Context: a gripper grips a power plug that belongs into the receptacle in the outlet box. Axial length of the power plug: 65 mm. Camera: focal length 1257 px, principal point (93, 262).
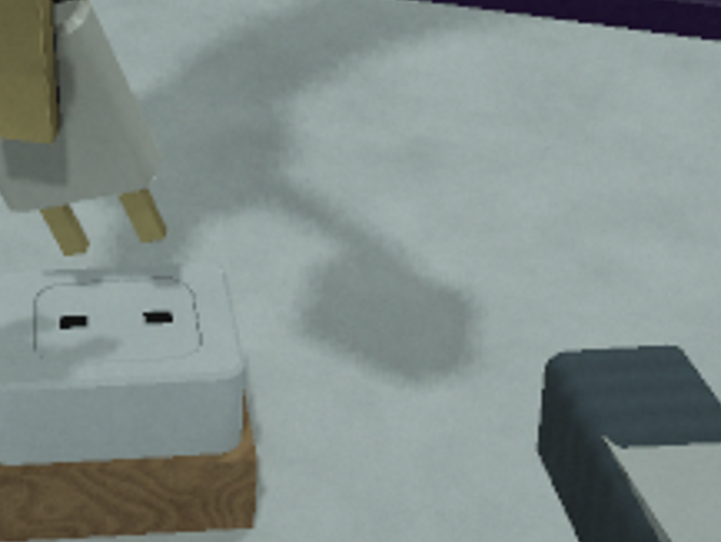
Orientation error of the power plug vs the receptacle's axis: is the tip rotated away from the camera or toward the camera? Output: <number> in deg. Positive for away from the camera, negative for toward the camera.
-1
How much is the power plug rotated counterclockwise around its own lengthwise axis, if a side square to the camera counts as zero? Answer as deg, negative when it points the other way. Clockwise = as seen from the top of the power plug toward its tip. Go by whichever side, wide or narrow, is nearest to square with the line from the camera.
-31
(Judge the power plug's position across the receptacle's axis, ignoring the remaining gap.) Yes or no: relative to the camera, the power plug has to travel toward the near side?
Yes
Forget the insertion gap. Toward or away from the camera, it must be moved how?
Toward the camera
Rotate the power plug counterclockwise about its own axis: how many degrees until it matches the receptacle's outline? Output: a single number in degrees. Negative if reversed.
19
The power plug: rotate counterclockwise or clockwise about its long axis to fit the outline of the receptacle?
counterclockwise
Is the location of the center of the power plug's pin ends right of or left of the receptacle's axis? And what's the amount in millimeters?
1 mm right
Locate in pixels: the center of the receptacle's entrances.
(116, 319)
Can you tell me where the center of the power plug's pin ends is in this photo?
(116, 244)
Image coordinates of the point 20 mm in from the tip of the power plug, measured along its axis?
(84, 182)
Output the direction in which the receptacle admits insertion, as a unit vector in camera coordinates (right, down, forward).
[0.04, 0.81, 0.59]
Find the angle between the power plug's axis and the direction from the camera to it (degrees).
58
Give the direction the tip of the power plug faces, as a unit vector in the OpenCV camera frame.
[0.40, 0.75, 0.53]
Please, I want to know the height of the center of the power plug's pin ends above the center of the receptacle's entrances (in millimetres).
21
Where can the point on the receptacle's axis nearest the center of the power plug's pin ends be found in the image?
(113, 253)
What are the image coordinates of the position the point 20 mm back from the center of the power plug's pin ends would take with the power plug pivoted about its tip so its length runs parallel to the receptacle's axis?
(113, 177)
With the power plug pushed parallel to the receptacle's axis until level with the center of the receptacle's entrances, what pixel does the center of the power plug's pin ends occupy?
(118, 310)
